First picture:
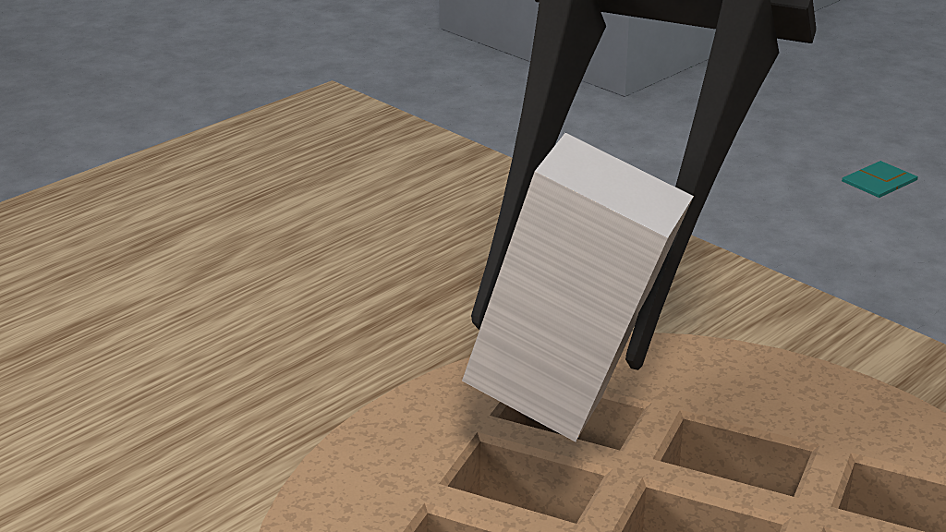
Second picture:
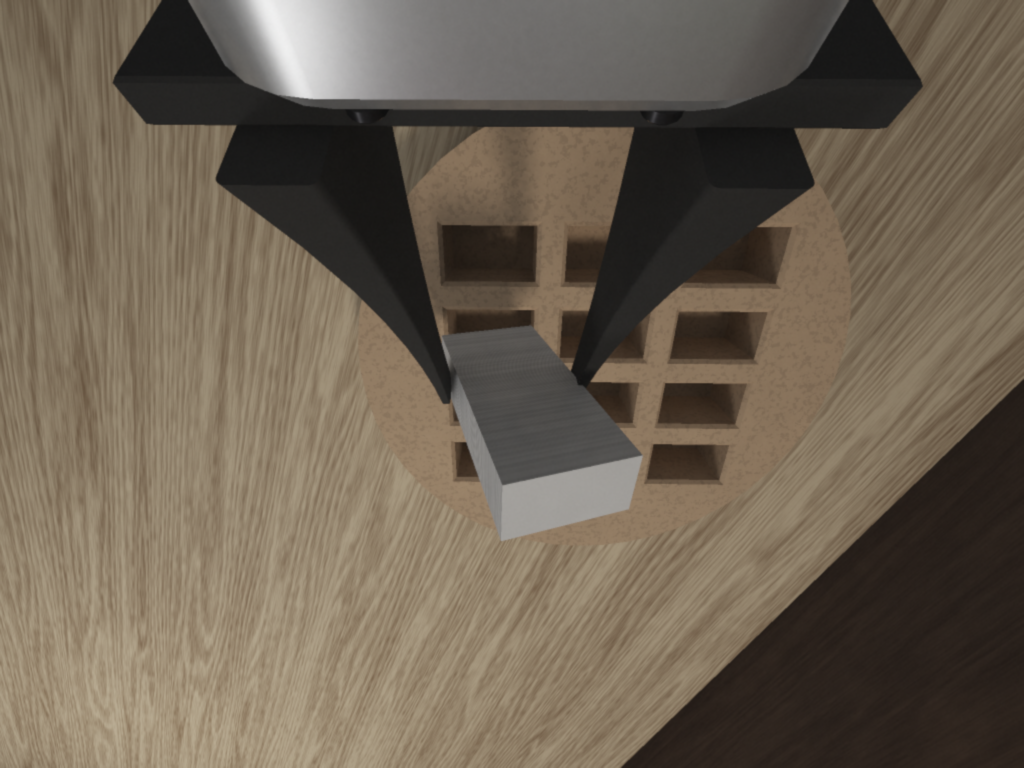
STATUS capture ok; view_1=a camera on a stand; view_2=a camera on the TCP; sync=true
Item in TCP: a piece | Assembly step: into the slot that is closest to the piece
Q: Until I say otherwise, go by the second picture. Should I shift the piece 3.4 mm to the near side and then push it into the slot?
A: No. That move goes the wrong way. Tilt the piece's rear end 19° left and 4° to the near side, pivoting on its leading end. Shift the piece 3.4 mm to the far side. Then slide it straight in.
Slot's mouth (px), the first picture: (526, 476)
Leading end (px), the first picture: (532, 390)
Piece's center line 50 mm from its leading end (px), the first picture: (576, 280)
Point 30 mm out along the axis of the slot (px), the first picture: (527, 401)
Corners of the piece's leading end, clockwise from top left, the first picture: (490, 340), (601, 398), (575, 442), (461, 381)
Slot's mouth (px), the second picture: (490, 335)
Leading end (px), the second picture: (487, 352)
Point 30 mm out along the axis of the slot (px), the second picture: (487, 357)
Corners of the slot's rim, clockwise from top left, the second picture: (446, 310), (534, 311), (533, 359), (449, 358)
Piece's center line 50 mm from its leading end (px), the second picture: (525, 417)
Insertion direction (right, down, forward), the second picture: [0.01, -0.44, 0.90]
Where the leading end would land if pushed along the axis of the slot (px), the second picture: (491, 329)
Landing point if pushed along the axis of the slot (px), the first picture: (530, 470)

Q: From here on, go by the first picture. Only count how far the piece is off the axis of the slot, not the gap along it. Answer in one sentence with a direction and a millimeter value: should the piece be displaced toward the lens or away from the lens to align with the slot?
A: It should be displaced 3.1 mm toward the lens.

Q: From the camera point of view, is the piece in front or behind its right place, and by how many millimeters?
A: Behind, 3.1 mm

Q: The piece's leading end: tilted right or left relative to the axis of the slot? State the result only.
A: Left

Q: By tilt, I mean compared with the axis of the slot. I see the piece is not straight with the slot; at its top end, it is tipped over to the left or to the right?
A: It is tipped to the right.
